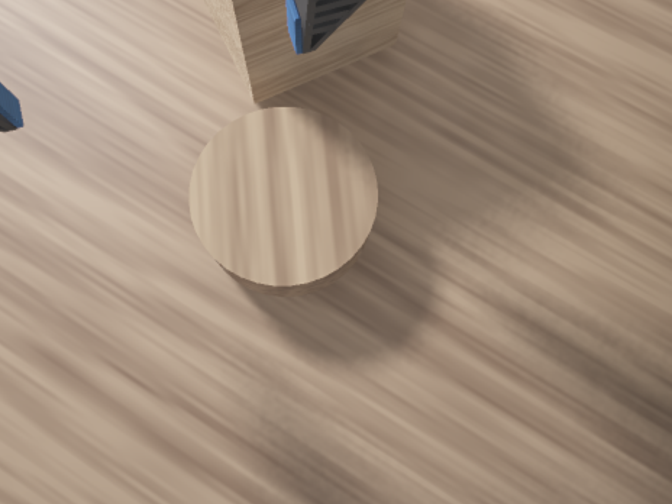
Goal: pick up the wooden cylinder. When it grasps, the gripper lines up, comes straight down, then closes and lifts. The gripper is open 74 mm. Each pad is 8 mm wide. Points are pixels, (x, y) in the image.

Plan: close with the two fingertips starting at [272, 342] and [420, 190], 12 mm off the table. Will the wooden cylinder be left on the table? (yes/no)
yes
